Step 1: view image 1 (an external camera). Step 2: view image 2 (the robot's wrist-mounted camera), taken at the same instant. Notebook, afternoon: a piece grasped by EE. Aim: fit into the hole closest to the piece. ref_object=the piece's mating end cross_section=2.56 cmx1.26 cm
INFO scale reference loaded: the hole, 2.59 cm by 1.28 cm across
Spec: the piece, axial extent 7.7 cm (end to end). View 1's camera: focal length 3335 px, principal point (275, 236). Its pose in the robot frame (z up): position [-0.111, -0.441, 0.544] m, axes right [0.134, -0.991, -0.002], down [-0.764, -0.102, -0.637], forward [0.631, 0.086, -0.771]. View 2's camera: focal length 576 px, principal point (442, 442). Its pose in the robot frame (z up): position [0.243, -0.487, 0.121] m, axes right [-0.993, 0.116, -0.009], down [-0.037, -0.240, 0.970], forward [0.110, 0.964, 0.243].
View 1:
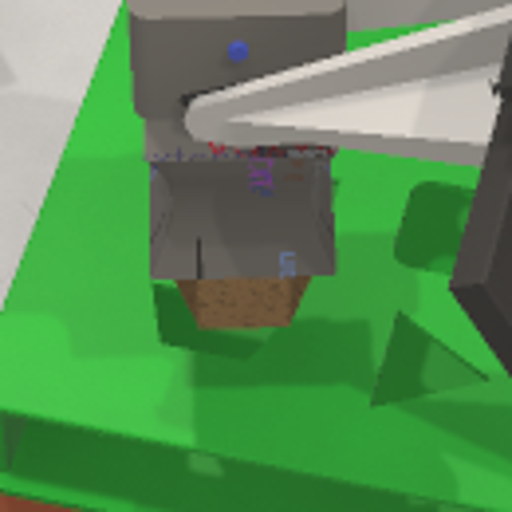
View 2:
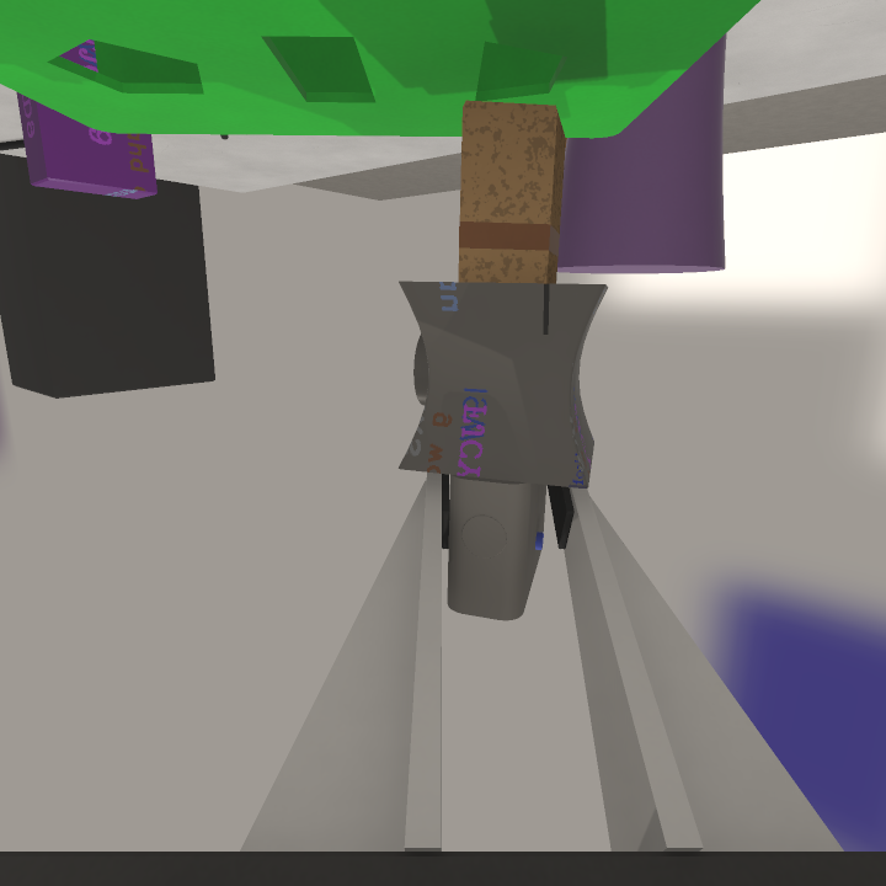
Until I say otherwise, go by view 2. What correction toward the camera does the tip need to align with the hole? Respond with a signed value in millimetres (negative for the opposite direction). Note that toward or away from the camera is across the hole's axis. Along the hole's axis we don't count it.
-5.6
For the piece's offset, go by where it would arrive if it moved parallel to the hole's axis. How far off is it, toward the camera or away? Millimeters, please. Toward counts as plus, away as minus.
+5.6 mm
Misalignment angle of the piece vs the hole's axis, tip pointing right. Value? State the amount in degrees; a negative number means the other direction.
1
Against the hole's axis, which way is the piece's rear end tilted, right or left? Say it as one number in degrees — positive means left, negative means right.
1
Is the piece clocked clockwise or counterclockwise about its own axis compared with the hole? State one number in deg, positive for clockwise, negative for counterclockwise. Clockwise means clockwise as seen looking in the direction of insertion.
-16
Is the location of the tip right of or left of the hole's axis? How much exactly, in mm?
0.8 mm right
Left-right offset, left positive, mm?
-0.8 mm
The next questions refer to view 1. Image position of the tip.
(243, 301)
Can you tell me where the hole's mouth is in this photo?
(212, 324)
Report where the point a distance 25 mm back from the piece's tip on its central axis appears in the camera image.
(241, 206)
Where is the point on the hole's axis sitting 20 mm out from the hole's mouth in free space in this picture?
(211, 251)
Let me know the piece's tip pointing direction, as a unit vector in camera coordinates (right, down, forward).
[0.01, 0.65, 0.76]
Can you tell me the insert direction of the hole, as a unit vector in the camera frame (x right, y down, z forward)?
[0.00, 0.64, 0.77]
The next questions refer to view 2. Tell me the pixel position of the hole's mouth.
(518, 76)
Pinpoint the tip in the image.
(521, 122)
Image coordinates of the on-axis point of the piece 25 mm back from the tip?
(513, 287)
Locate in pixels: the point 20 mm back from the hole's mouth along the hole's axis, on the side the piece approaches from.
(513, 207)
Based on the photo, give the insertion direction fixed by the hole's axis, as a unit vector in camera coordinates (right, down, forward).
[0.01, -0.97, -0.24]
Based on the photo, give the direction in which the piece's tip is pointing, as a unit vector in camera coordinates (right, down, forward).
[0.02, -0.97, -0.25]
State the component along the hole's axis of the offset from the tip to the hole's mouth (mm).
8.3
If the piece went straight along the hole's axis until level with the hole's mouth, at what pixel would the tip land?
(524, 62)
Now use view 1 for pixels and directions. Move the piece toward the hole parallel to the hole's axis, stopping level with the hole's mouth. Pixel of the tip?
(244, 331)
